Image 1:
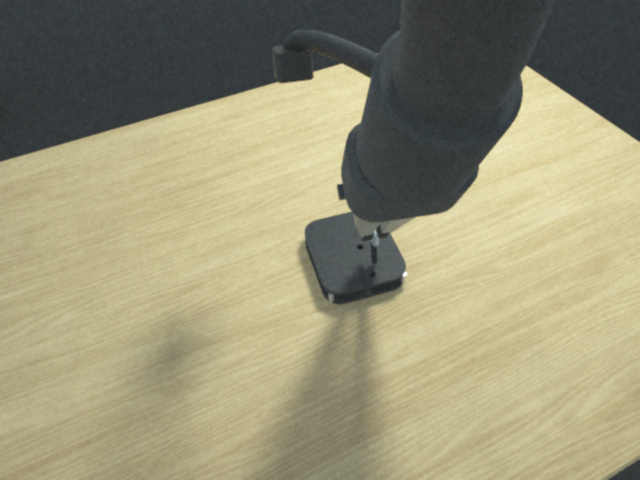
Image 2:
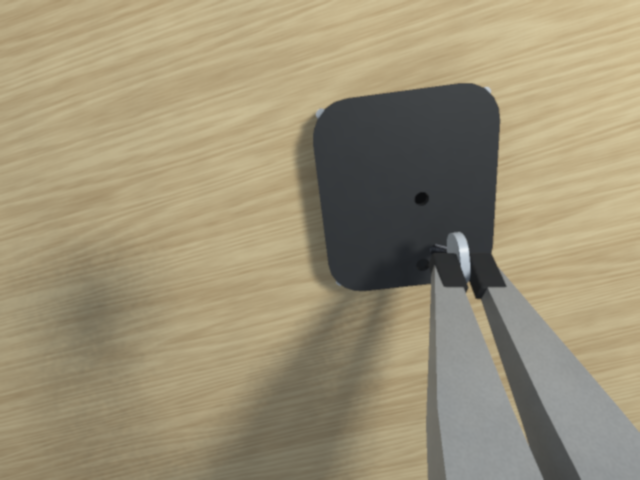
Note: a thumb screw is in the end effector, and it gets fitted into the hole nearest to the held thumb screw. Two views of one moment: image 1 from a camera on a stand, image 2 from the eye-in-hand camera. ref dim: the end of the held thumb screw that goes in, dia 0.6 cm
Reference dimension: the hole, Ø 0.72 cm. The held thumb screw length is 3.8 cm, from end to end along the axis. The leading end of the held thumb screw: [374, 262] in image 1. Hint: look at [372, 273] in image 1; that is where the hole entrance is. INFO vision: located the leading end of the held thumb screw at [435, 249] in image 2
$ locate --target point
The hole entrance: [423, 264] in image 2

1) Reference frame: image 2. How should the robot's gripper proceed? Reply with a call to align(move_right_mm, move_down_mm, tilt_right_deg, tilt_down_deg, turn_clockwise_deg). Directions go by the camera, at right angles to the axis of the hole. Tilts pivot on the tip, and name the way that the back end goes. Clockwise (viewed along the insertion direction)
align(-4.2, 10.5, 1, 16, 0)

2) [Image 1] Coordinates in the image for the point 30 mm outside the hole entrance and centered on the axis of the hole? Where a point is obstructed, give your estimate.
[374, 254]

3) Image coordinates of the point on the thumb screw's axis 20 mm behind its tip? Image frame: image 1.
[373, 245]

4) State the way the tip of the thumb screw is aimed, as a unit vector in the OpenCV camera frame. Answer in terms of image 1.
[0.10, 0.83, 0.55]

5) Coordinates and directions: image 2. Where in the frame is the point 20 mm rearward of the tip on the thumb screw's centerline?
[449, 255]

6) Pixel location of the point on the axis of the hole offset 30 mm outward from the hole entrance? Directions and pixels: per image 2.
[441, 293]

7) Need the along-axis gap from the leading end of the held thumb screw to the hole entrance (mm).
4

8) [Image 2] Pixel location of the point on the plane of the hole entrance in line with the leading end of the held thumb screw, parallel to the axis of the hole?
[433, 246]

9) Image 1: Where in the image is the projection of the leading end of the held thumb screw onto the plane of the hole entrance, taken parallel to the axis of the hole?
[374, 264]
